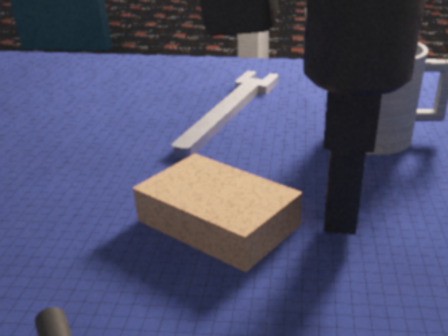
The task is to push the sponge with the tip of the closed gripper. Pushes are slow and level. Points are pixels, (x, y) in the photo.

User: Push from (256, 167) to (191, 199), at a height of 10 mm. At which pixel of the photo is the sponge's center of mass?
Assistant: (217, 206)

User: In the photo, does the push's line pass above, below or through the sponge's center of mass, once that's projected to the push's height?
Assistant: Above it

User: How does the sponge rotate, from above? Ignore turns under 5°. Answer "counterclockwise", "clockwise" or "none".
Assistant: counterclockwise
